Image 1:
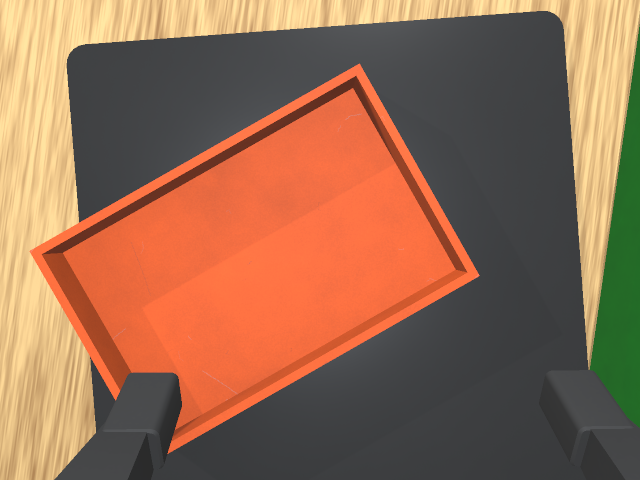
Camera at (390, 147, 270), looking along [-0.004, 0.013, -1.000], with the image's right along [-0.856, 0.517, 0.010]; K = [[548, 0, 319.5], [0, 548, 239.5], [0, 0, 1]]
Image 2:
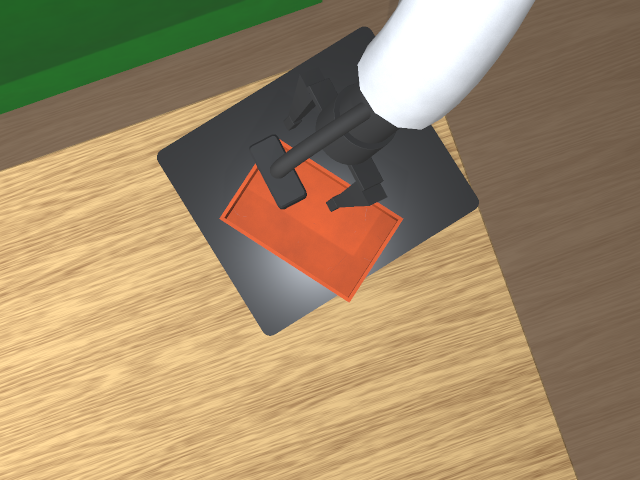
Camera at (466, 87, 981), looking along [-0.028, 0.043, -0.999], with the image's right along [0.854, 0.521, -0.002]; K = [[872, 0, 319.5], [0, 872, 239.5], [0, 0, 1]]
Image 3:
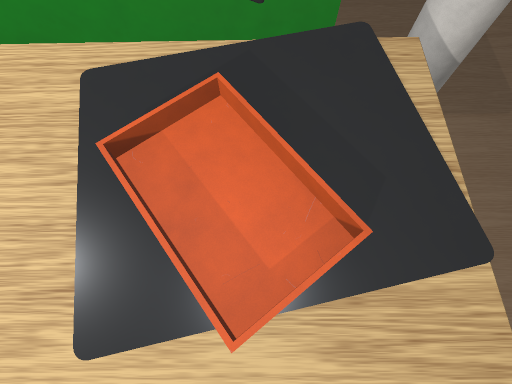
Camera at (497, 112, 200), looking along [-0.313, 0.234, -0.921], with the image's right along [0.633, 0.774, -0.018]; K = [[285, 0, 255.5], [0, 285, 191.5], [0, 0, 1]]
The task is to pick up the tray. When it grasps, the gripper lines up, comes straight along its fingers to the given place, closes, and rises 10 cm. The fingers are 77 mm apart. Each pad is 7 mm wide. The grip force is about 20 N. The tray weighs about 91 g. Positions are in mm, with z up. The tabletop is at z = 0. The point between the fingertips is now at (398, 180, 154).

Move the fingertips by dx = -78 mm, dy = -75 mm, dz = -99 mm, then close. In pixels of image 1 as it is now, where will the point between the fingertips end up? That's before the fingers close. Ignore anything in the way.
(410, 53)

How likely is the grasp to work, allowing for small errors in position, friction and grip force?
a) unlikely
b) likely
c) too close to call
a
